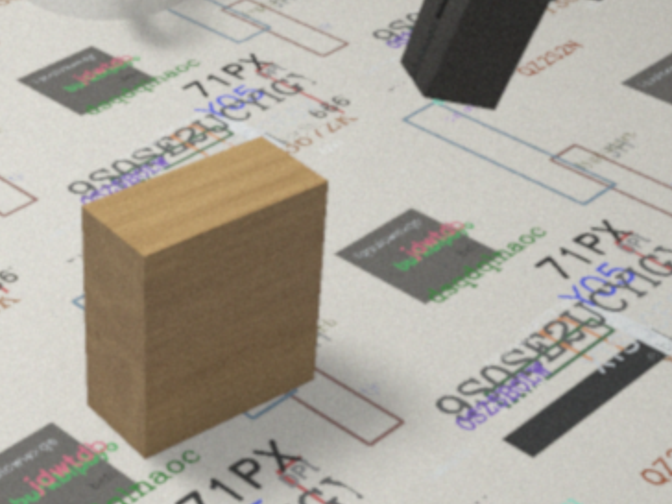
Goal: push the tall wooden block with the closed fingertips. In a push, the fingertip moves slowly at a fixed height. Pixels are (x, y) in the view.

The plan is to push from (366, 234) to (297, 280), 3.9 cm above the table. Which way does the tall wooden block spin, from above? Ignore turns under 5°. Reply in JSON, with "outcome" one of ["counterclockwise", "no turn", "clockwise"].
{"outcome": "clockwise"}
